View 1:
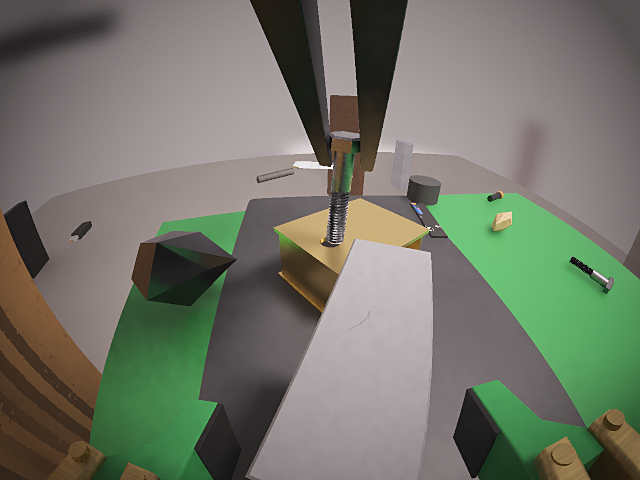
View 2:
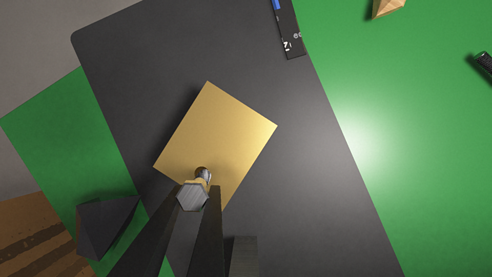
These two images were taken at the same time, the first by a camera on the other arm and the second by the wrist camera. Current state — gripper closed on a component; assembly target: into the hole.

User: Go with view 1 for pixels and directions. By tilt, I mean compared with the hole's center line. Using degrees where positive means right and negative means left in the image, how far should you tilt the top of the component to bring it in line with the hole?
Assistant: -3°
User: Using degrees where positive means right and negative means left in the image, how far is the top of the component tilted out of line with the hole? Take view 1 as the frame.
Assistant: 3°
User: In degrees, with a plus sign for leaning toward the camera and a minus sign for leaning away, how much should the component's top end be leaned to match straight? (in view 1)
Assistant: -3°
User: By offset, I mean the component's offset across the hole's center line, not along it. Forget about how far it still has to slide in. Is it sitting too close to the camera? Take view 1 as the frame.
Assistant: Yes
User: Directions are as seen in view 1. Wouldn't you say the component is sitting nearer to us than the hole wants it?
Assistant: Yes
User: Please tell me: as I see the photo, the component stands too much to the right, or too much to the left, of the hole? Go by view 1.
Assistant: Too much to the right
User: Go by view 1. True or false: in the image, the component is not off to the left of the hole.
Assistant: True
